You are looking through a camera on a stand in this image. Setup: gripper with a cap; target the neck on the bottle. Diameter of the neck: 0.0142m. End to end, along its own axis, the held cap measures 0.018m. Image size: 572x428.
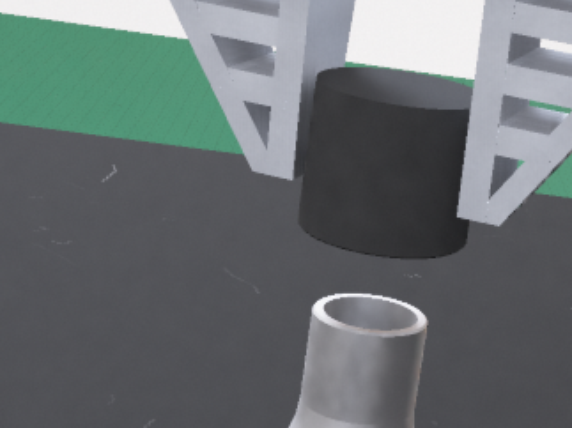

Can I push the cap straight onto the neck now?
Yes. It's lined up and straight, so push it straight on.
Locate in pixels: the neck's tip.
x=370, y=313
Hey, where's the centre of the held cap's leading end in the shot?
x=382, y=232
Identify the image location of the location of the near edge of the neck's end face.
x=367, y=332
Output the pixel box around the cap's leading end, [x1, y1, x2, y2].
[297, 206, 465, 259]
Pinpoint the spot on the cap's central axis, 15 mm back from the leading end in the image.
x=399, y=111
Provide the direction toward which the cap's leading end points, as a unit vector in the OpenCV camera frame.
[-0.16, 0.96, 0.23]
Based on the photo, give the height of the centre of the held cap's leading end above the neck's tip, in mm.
10.5 mm
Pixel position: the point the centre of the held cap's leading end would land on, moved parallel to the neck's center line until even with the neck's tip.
x=370, y=313
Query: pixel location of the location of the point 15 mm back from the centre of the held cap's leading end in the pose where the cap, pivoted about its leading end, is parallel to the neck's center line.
x=399, y=111
